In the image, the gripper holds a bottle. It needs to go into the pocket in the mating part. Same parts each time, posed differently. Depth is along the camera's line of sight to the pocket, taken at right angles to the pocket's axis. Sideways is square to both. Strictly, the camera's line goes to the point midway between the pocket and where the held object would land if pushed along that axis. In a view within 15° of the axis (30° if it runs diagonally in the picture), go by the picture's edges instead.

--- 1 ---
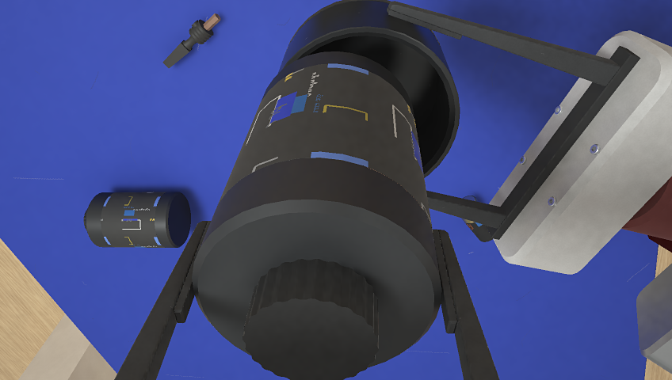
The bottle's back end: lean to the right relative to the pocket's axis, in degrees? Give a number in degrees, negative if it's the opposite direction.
-1
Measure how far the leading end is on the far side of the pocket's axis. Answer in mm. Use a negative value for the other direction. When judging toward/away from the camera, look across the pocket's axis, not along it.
-1.3
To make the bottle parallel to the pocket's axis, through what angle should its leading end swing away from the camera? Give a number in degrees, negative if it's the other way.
0
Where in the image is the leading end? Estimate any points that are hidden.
(336, 124)
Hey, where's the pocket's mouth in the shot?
(363, 122)
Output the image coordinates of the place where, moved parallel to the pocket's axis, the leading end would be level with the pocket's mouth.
(337, 118)

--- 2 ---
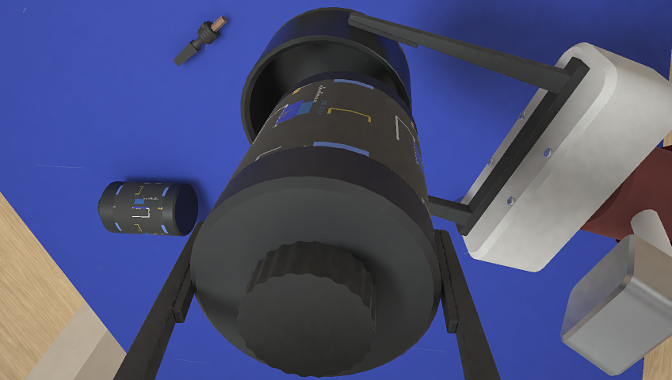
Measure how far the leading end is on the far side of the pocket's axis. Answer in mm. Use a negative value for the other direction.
-4.1
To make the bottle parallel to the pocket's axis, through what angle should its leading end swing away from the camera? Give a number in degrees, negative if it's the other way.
-8
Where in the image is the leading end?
(342, 144)
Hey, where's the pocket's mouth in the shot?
(325, 121)
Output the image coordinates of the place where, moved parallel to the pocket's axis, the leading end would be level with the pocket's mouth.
(346, 118)

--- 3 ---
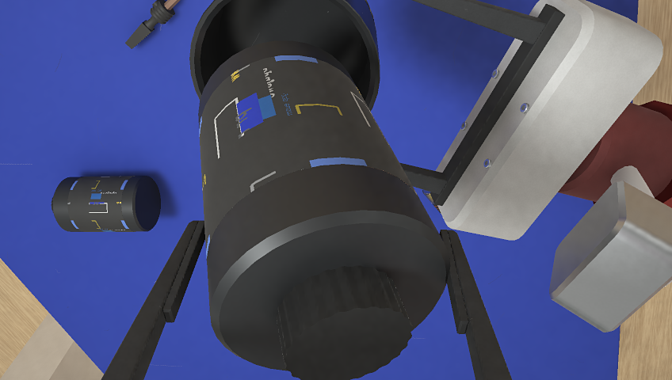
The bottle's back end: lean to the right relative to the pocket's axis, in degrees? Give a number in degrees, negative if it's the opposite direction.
16
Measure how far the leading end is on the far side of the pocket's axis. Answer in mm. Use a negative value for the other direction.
7.6
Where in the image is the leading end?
(280, 114)
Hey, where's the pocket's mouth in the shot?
(285, 76)
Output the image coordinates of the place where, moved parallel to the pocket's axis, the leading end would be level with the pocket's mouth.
(285, 94)

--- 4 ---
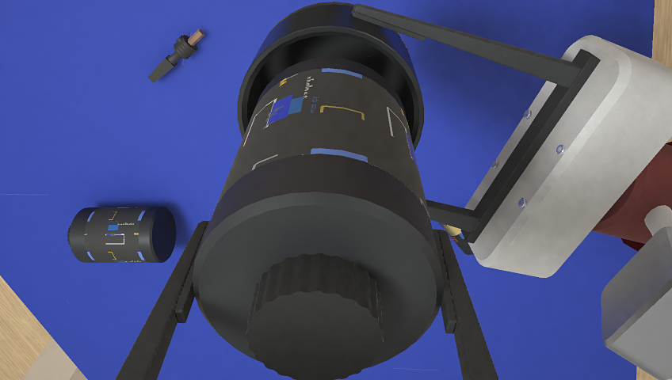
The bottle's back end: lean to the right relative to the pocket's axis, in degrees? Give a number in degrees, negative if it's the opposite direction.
1
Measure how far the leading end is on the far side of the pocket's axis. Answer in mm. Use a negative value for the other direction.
0.2
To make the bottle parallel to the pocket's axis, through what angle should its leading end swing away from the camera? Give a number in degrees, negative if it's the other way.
0
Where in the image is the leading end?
(330, 130)
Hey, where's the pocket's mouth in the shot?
(330, 121)
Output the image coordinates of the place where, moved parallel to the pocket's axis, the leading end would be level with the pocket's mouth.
(330, 121)

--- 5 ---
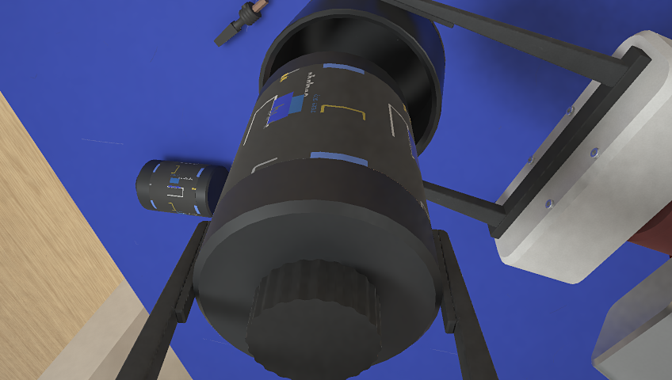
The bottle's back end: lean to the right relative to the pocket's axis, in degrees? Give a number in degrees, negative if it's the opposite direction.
10
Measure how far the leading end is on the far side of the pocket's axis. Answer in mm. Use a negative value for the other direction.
3.3
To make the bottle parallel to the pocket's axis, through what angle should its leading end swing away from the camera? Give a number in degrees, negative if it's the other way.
-5
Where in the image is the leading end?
(331, 124)
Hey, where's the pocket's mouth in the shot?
(346, 104)
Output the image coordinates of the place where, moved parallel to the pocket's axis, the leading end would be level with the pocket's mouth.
(339, 107)

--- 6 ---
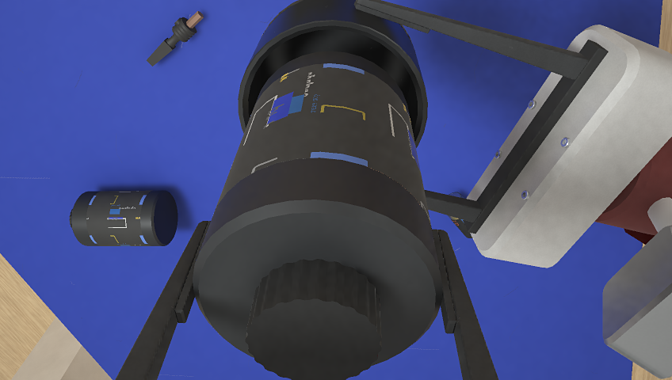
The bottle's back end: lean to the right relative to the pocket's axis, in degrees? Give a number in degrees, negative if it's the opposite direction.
0
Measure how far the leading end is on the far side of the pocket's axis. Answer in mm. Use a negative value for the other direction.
0.0
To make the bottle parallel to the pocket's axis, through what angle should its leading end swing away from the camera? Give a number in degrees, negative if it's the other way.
0
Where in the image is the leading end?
(331, 124)
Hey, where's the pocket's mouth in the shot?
(332, 116)
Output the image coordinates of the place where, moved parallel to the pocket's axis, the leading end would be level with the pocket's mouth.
(332, 116)

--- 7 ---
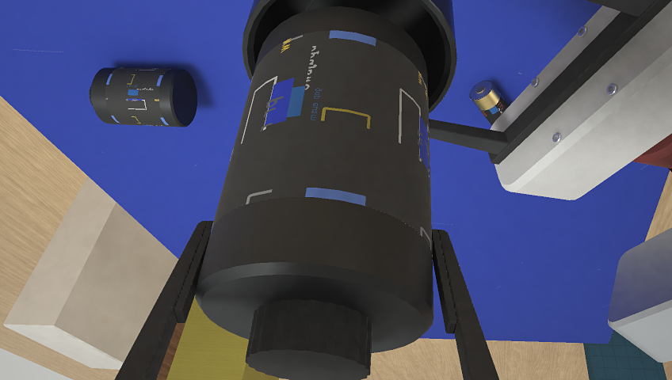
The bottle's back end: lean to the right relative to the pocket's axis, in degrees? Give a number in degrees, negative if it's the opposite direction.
0
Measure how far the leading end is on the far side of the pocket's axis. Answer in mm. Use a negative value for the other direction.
2.0
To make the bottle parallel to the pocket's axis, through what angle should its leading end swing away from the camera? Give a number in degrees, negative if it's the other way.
1
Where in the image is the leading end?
(341, 77)
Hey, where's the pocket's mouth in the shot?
(347, 68)
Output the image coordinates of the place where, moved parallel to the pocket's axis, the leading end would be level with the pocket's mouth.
(342, 72)

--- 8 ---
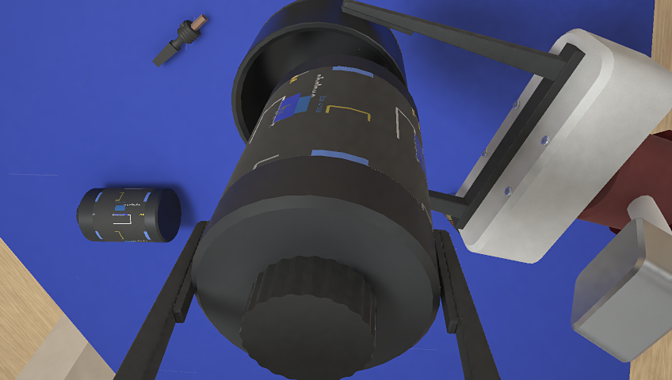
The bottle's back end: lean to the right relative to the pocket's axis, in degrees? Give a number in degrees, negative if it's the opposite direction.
-2
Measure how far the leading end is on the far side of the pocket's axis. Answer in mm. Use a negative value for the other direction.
-3.9
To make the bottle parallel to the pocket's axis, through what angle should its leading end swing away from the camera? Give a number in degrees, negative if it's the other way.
-1
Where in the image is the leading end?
(341, 128)
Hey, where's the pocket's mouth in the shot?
(320, 112)
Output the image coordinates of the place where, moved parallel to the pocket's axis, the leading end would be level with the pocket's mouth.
(343, 108)
